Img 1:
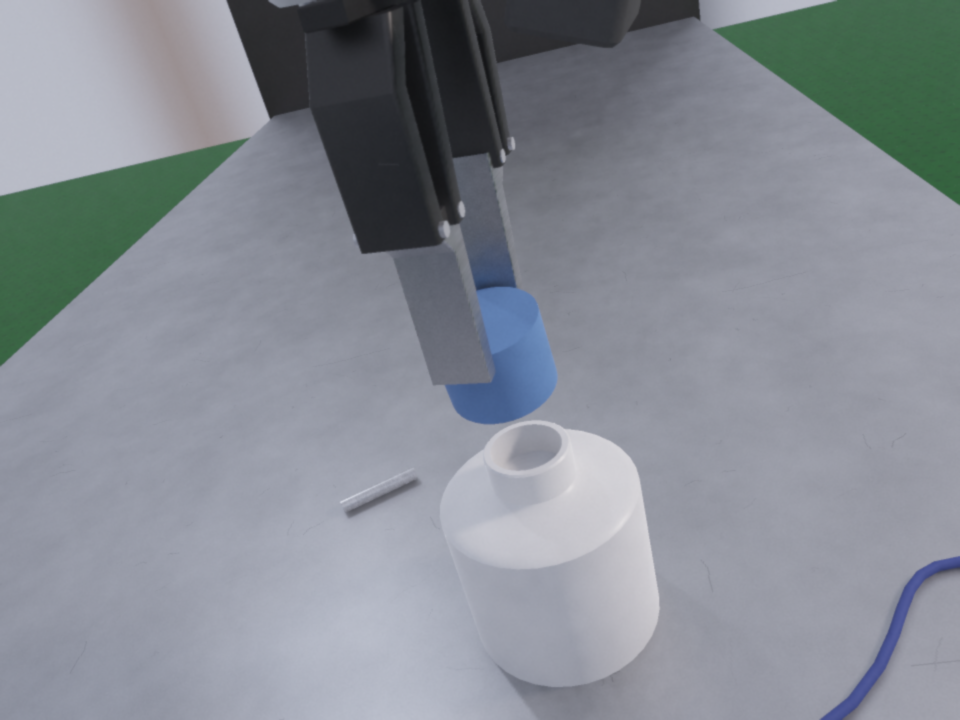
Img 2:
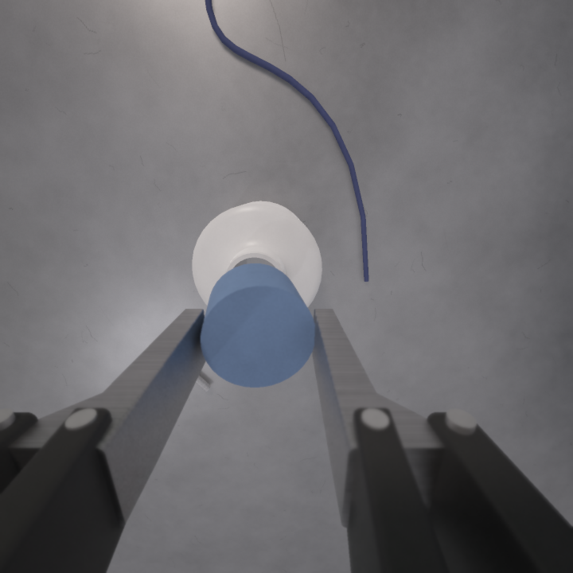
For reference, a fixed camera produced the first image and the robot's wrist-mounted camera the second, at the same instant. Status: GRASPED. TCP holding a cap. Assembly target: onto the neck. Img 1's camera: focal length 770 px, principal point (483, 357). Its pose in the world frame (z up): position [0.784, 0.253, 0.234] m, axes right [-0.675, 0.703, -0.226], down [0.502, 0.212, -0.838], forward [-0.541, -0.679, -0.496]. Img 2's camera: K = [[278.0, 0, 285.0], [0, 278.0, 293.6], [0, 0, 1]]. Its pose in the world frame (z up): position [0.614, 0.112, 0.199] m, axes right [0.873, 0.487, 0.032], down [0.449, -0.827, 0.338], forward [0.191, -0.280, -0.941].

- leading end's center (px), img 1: (504, 385)
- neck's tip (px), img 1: (525, 446)
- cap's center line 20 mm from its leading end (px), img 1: (489, 344)
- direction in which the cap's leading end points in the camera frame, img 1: [0.27, 0.76, 0.59]
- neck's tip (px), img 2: (255, 282)
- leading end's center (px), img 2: (254, 306)
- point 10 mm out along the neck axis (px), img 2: (253, 288)
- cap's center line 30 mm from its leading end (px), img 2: (260, 339)
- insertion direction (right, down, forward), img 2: [-0.03, -0.34, 0.94]
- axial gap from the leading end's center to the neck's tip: 30.7 mm
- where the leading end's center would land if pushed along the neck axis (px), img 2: (258, 285)
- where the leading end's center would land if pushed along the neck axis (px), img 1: (520, 449)
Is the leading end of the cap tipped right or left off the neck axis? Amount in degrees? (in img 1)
right, 3.6°
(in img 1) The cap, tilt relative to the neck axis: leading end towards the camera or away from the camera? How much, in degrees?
away, 6.9°
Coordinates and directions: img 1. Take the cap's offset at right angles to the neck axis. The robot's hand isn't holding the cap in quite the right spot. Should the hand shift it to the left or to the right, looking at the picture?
It should shift it to the right.
